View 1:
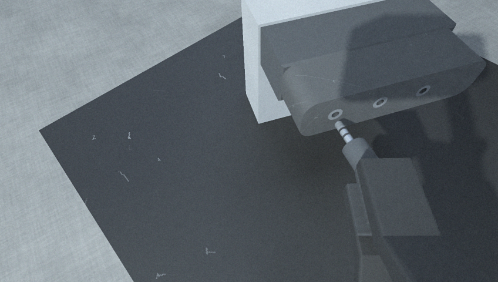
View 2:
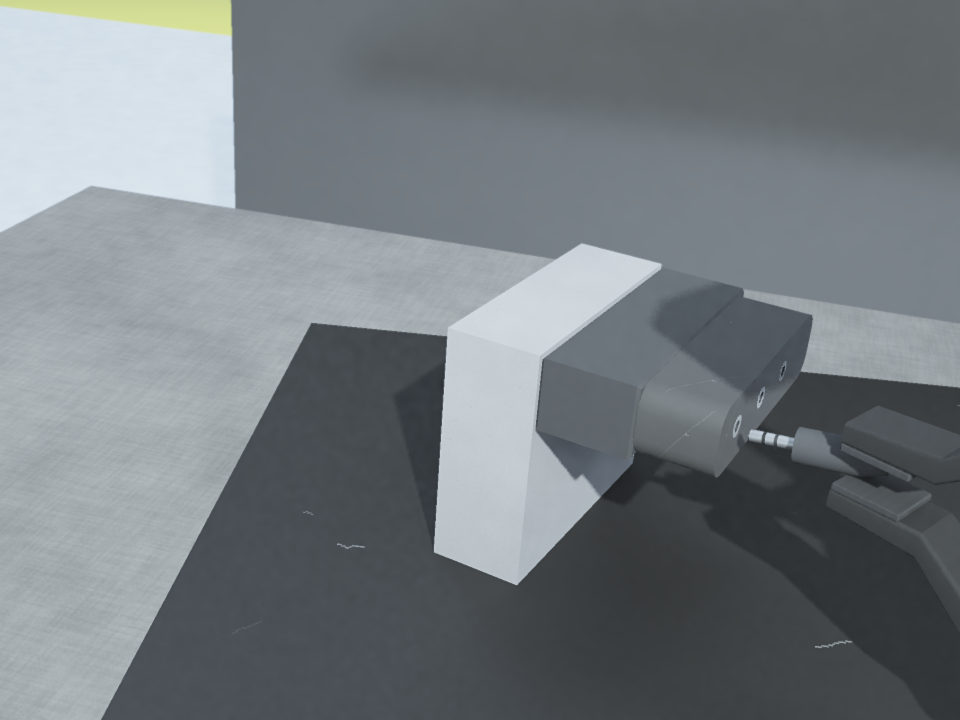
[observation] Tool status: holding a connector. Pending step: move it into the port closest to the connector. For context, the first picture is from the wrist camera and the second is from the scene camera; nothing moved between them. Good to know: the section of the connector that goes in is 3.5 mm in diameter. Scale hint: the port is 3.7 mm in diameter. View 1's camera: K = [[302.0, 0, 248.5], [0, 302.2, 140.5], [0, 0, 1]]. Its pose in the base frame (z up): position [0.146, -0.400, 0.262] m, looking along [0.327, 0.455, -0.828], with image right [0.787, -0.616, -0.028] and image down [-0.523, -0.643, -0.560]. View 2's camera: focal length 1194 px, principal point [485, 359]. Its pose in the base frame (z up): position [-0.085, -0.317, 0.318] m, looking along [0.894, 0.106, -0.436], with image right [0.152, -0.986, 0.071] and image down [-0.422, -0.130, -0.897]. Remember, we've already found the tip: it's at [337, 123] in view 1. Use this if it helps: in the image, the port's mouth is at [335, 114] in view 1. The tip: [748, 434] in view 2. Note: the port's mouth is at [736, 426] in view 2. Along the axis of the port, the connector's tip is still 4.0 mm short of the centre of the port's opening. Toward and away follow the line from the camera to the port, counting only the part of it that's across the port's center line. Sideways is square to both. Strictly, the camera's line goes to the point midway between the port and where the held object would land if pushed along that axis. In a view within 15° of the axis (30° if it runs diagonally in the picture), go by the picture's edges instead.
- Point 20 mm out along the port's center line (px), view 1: [357, 150]
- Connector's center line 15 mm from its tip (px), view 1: [354, 148]
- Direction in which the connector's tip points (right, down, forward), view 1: [-0.29, -0.72, 0.63]
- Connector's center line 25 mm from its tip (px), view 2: [836, 452]
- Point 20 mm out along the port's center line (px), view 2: [804, 447]
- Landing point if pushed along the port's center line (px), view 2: [735, 430]
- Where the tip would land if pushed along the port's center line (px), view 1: [333, 116]
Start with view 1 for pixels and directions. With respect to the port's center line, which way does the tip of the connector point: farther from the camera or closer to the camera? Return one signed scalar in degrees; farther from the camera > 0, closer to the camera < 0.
+5.5
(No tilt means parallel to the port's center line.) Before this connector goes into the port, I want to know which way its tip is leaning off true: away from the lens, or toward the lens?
Away from the lens
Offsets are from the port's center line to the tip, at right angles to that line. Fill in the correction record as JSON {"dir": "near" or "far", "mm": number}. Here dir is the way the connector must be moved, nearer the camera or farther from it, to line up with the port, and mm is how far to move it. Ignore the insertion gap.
{"dir": "near", "mm": 0.8}
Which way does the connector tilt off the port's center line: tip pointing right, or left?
Left
